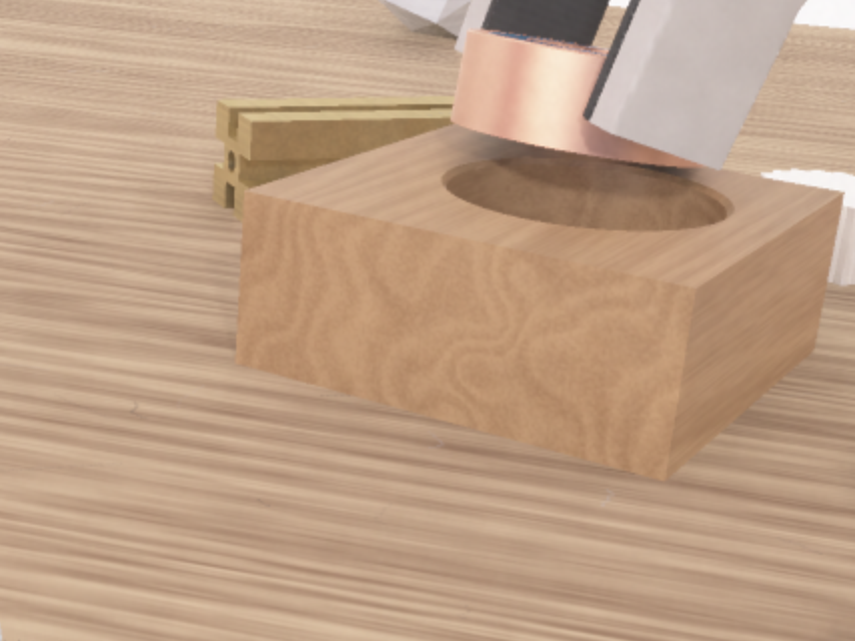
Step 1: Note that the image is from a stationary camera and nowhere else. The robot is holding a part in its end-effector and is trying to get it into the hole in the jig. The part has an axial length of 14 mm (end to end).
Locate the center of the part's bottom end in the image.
(577, 141)
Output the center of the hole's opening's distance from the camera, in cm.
26.0 cm
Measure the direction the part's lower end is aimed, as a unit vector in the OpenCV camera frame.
[-0.16, 0.94, 0.29]
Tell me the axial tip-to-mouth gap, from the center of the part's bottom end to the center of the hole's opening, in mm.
3.3 mm
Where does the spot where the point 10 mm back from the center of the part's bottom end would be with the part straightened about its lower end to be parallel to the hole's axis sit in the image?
(585, 78)
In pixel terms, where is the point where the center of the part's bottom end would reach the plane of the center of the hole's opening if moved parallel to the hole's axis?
(574, 161)
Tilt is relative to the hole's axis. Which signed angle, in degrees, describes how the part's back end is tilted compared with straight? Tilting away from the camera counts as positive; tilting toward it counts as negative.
+7°
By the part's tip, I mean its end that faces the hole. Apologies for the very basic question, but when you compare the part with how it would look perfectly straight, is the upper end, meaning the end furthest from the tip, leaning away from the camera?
Yes
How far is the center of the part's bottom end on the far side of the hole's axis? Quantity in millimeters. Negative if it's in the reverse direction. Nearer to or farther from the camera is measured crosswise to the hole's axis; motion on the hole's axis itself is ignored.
19.9
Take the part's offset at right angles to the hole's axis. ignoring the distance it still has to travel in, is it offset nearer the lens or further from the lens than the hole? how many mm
further from the lens, 19.9 mm
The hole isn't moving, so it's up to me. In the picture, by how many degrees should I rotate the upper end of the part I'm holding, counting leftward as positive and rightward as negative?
4°
